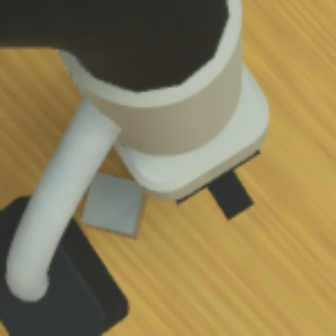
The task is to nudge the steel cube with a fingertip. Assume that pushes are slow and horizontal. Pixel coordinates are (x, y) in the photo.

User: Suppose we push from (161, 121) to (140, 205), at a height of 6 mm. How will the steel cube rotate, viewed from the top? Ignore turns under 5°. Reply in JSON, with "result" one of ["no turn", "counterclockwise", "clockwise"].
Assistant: {"result": "clockwise"}

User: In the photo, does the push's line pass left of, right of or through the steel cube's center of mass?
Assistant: Right of it

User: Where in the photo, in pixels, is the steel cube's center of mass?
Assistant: (116, 206)
